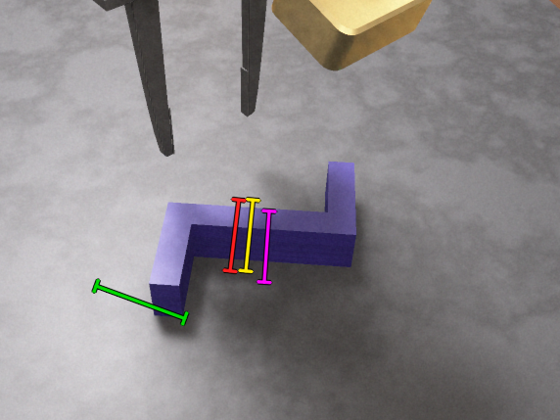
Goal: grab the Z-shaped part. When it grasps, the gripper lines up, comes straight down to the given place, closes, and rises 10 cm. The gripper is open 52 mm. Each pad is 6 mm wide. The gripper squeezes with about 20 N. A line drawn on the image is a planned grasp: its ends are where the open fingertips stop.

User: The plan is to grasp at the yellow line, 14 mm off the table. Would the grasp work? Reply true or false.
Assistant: true
